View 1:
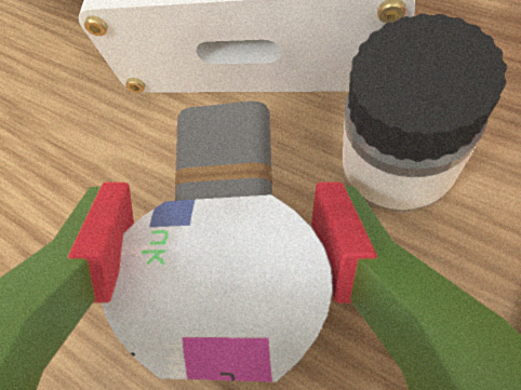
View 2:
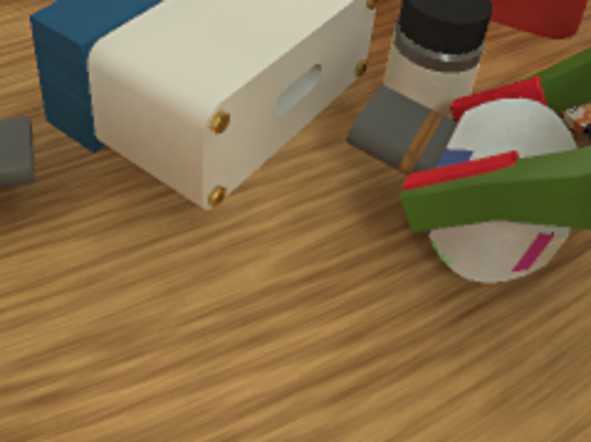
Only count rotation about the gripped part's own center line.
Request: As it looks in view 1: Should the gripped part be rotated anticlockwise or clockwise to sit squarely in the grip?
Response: clockwise
